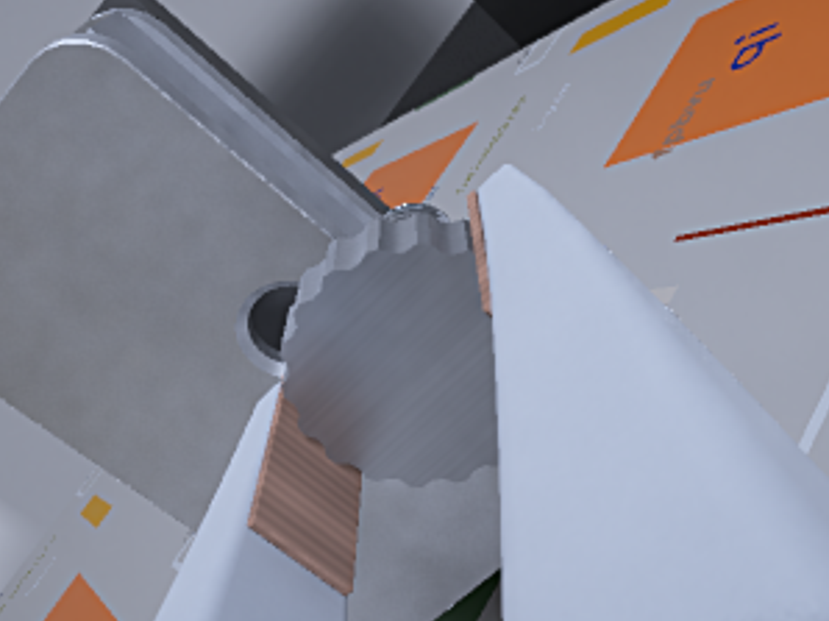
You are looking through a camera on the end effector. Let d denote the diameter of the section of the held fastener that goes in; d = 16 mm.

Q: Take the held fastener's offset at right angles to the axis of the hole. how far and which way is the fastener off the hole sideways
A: 21.0 mm right

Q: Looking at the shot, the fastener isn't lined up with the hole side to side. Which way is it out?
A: Right

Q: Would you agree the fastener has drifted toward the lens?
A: Yes

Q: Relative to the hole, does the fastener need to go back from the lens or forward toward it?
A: Back from the lens, 21.1 mm.

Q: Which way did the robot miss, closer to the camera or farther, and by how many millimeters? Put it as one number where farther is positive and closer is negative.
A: -21.1 mm
